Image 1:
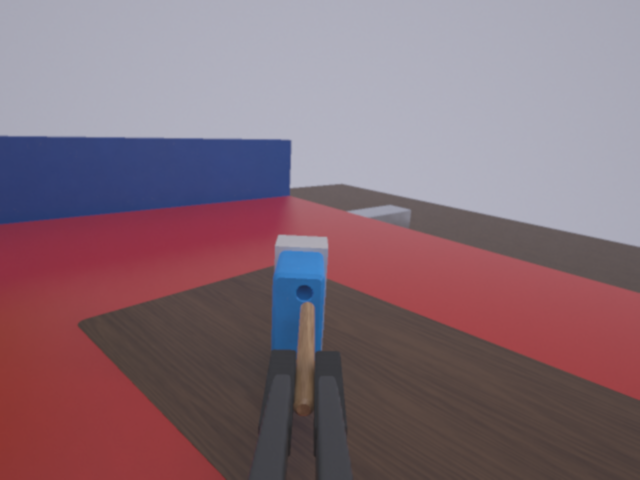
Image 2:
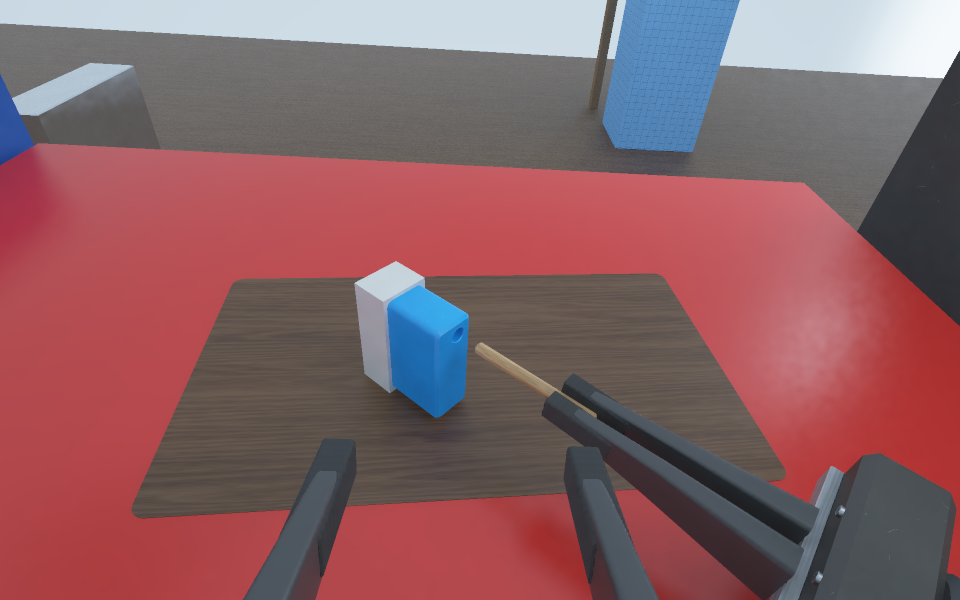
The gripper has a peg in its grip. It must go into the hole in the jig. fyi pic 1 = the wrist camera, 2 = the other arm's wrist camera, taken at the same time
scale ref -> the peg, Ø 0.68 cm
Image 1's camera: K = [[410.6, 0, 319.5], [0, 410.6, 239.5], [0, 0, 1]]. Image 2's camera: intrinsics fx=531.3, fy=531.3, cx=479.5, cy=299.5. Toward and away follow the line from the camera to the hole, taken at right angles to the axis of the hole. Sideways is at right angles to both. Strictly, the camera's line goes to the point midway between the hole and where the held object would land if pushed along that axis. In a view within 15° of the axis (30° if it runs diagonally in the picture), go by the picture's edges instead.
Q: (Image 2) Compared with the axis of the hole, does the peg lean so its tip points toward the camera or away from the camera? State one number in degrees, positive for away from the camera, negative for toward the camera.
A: 0

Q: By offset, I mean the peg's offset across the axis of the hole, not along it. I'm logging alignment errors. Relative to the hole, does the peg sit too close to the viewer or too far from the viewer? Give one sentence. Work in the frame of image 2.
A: It sits too far from the viewer.

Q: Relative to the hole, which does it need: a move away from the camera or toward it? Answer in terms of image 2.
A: toward
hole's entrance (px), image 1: x=304, y=293
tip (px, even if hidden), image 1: x=307, y=307
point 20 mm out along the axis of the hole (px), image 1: x=303, y=310
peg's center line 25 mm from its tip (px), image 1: x=306, y=332
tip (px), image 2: x=477, y=347
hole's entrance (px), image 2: x=458, y=335
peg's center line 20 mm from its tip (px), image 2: x=506, y=365
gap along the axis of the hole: 13 mm
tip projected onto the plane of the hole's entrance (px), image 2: x=460, y=336
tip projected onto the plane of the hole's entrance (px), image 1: x=307, y=296
